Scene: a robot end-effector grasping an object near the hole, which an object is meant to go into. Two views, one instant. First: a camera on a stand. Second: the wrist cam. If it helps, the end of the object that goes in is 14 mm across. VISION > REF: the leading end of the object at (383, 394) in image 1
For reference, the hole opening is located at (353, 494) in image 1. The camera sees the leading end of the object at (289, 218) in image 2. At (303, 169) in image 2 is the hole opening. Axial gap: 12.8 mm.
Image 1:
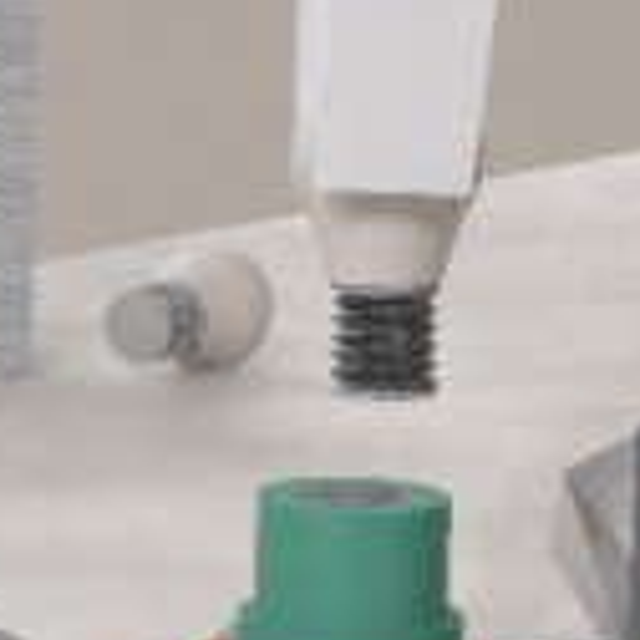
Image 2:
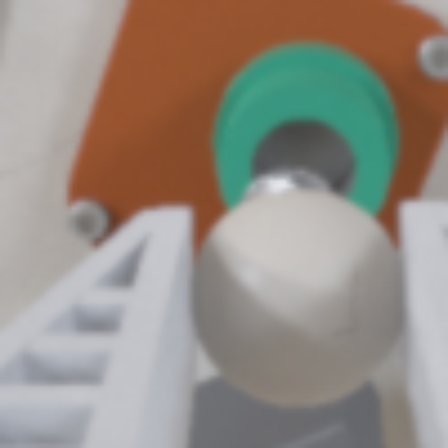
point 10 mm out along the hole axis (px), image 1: (356, 414)
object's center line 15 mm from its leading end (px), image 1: (385, 273)
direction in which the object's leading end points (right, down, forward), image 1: [0.00, 0.99, 0.11]
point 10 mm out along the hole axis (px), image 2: (301, 189)
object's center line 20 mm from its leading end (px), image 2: (294, 269)
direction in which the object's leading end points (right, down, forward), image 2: [-0.05, -0.23, 0.97]
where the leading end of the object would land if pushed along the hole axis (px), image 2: (292, 190)
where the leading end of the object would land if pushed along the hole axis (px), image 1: (379, 497)
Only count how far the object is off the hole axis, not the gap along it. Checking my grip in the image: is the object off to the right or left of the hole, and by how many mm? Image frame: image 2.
Left, 1.3 mm
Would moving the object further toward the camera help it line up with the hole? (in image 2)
Yes
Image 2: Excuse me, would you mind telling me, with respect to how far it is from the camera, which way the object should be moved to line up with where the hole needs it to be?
Nearer the camera
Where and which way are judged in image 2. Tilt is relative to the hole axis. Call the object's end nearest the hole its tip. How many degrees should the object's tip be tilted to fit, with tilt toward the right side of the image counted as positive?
4°
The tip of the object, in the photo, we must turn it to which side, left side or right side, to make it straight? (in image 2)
right
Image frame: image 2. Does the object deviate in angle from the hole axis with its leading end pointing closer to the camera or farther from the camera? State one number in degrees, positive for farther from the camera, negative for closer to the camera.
1
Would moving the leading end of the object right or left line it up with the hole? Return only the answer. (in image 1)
left
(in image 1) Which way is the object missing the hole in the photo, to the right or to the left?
It's missing it to the right.
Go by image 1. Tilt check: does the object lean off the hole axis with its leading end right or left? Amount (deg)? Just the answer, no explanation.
1 degree right
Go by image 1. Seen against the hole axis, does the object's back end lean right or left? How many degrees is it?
1 degree left
